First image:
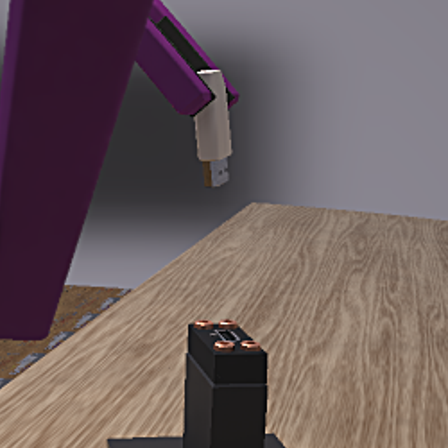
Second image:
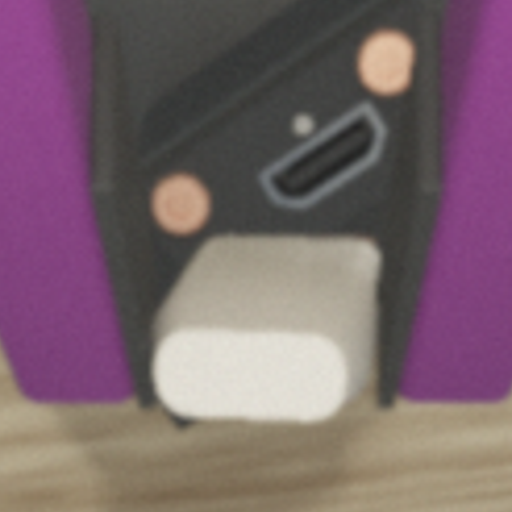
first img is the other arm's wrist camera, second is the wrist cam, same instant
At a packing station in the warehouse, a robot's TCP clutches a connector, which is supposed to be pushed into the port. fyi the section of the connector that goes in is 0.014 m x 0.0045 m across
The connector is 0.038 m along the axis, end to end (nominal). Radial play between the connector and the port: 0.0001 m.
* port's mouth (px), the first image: (227, 335)
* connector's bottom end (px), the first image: (217, 183)
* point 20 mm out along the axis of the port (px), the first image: (229, 279)
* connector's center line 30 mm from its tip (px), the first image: (209, 95)
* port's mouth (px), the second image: (326, 161)
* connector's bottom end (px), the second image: (299, 258)
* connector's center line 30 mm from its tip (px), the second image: (262, 345)
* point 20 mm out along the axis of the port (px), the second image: (330, 202)
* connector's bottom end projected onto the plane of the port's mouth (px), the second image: (296, 133)
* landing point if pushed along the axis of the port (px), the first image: (215, 336)
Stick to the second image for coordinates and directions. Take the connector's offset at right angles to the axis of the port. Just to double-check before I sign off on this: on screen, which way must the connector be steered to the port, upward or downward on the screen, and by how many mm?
Downward, 3.2 mm
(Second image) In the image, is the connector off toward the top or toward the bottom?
Top
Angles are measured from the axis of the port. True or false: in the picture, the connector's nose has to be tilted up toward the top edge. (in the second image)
True
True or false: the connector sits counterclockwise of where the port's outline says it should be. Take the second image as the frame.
False.
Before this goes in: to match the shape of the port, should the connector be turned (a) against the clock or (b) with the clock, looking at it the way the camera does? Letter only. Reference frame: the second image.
a
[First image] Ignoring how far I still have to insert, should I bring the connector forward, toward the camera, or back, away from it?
I should bring it back.
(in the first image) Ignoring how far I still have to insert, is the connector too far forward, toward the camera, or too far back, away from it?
It's too far forward.
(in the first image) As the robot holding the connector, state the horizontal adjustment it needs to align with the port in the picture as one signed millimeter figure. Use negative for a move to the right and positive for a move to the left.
-4.2 mm
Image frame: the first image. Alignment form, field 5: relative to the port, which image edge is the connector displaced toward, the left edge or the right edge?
Left edge
